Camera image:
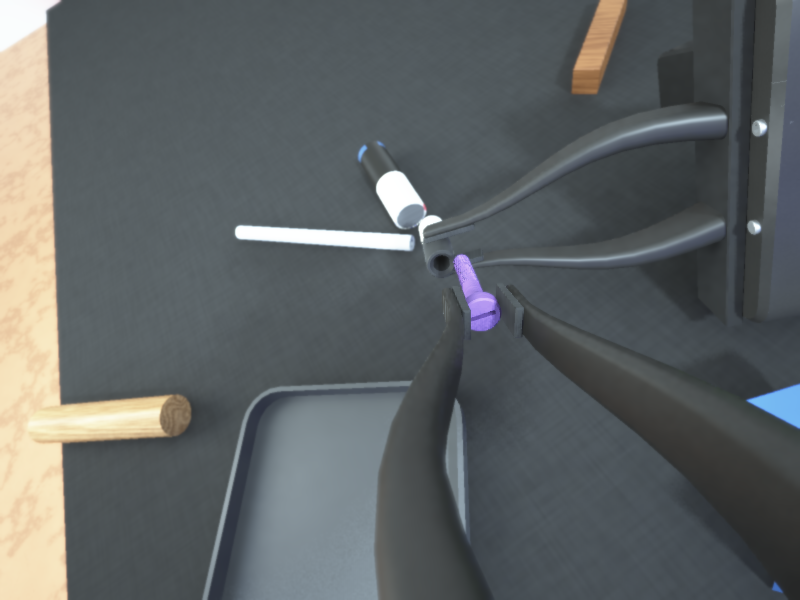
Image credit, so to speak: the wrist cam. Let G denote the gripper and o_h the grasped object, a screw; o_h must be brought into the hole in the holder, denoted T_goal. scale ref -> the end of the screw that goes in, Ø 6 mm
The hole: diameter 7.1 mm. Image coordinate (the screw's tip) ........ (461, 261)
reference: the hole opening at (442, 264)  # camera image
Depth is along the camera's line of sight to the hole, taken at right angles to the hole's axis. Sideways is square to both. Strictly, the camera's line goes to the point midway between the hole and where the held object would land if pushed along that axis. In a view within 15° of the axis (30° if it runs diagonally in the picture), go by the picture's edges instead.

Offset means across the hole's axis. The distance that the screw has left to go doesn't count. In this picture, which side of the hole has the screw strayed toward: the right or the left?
It has strayed toward the right.
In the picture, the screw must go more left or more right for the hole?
More left
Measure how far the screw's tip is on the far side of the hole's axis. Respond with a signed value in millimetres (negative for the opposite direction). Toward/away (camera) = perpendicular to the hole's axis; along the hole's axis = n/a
-3
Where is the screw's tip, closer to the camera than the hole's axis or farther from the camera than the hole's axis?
closer
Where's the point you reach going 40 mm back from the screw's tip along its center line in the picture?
(482, 315)
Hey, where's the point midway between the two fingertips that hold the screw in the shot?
(477, 297)
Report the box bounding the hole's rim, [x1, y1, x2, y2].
[433, 256, 450, 272]
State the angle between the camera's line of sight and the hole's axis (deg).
25 degrees
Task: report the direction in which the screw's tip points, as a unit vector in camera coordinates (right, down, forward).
[-0.01, -0.47, 0.88]
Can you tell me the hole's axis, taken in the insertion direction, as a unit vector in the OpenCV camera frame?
[-0.01, -0.47, 0.88]
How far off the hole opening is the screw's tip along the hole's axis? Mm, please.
10 mm
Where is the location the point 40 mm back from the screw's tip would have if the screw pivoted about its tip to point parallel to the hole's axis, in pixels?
(482, 315)
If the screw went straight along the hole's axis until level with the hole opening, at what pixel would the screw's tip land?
(457, 252)
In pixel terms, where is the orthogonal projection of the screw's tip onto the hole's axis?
(444, 274)
